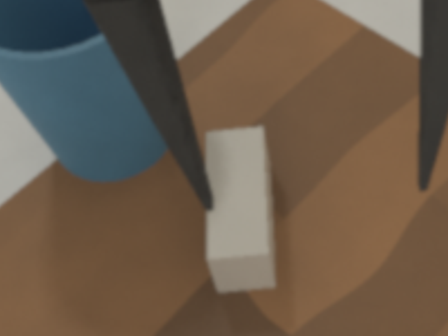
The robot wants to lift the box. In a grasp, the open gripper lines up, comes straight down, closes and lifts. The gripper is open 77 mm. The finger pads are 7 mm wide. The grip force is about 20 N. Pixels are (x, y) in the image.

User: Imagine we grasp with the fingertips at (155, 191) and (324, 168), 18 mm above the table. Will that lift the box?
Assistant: Yes.
